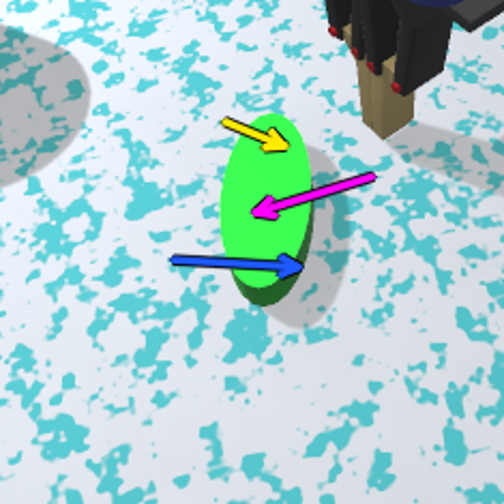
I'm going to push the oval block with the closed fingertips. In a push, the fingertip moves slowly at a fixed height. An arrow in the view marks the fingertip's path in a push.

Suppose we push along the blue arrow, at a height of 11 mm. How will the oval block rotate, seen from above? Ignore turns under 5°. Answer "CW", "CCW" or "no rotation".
CCW
